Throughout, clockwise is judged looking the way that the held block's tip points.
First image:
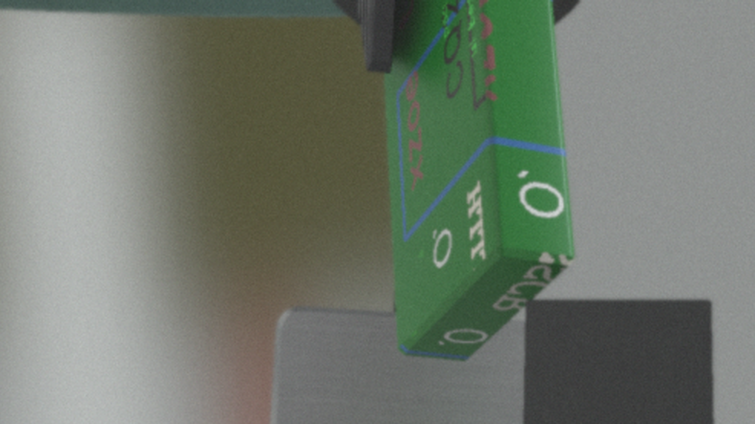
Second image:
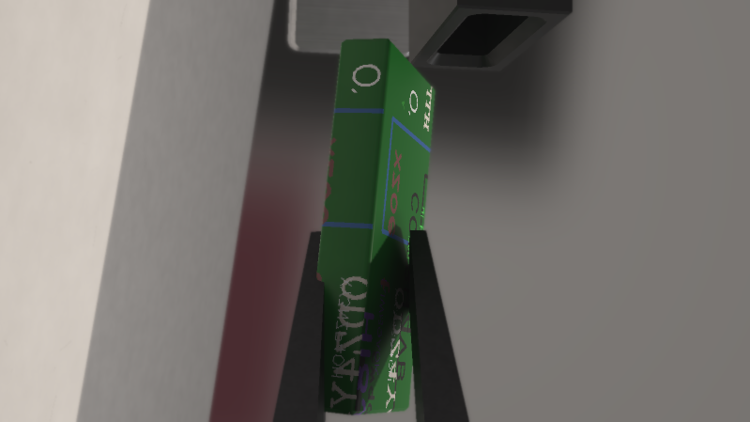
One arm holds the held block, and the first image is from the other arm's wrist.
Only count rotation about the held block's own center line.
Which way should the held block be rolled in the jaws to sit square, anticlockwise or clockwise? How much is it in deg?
19.1° clockwise
